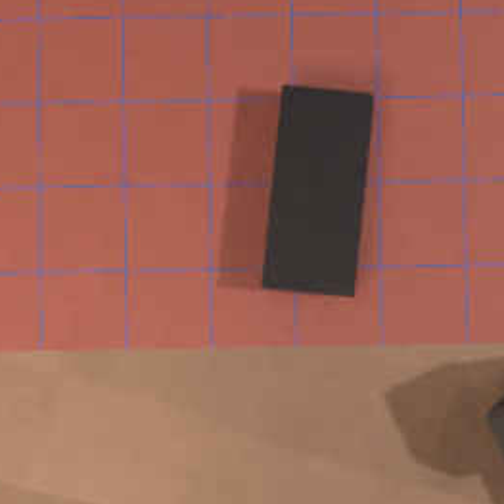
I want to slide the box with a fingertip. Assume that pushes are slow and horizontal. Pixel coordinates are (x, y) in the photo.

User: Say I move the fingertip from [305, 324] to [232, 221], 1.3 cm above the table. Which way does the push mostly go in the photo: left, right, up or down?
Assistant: up

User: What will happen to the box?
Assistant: It slides, and turns clockwise by about 35° (seen from above).
